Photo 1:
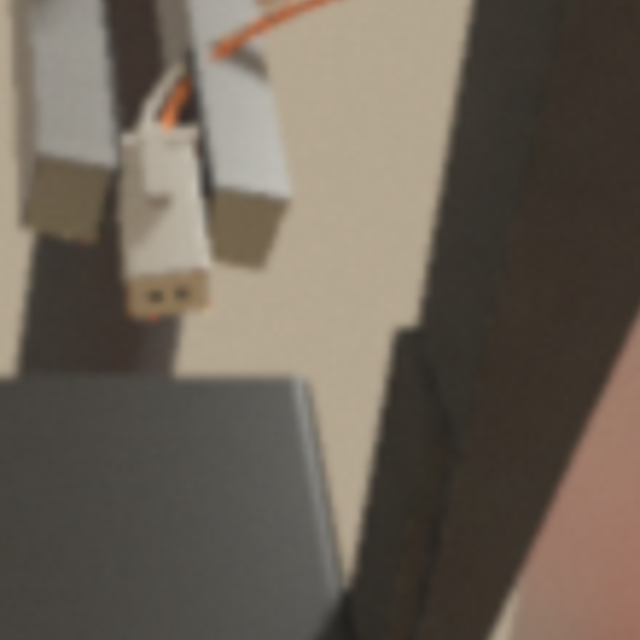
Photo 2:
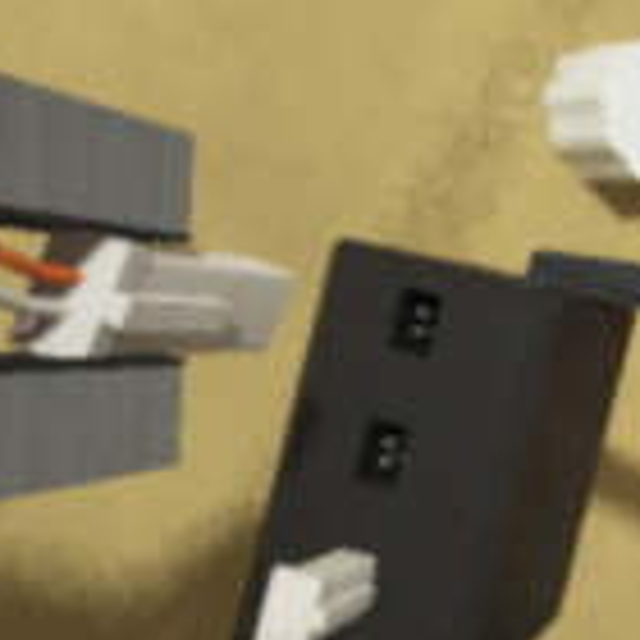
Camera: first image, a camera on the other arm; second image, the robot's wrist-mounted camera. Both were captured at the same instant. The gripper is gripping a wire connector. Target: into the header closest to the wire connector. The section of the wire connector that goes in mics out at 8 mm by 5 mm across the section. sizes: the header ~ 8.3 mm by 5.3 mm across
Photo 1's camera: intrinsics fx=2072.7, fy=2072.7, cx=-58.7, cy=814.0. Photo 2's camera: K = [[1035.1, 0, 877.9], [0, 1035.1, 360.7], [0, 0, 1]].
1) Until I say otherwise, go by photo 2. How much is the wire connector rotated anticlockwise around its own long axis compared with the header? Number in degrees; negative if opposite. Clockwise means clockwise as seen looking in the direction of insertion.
-8
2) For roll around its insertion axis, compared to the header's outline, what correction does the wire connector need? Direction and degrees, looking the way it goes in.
Counterclockwise 8°
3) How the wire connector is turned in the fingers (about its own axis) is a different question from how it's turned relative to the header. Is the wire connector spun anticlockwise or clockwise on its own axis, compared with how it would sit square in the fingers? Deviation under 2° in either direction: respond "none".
Clockwise
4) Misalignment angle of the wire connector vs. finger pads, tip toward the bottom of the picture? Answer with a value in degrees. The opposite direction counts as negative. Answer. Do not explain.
0
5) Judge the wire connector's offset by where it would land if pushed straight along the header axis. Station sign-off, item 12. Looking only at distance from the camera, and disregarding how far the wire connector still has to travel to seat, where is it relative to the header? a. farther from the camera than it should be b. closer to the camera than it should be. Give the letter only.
a
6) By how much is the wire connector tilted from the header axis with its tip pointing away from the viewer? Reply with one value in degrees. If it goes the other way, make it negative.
0
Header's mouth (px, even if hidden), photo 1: (190, 514)
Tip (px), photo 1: (169, 295)
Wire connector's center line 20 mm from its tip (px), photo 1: (155, 178)
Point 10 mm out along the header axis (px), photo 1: (181, 439)
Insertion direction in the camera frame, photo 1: [0.00, 0.76, -0.64]
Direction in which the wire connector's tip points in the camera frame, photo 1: [0.00, 0.76, -0.64]
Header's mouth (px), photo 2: (415, 321)
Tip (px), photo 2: (258, 304)
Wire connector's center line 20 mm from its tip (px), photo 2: (111, 296)
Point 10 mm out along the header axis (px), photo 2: (381, 320)
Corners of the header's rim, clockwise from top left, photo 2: (403, 285), (444, 295), (427, 358), (387, 348)
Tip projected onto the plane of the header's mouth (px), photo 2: (404, 313)
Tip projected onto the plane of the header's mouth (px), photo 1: (196, 528)
